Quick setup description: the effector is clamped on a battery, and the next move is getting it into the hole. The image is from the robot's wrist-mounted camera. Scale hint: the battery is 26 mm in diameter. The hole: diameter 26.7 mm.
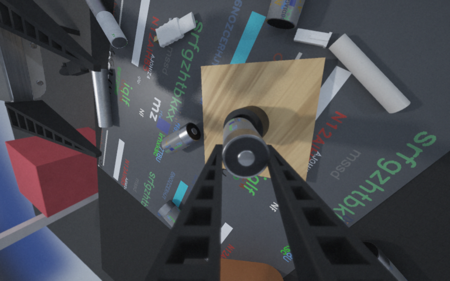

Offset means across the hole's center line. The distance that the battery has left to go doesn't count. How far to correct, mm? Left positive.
2 mm
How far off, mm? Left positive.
-2 mm
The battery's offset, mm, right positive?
2 mm
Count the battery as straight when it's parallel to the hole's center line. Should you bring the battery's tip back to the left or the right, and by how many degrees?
The right, 24°
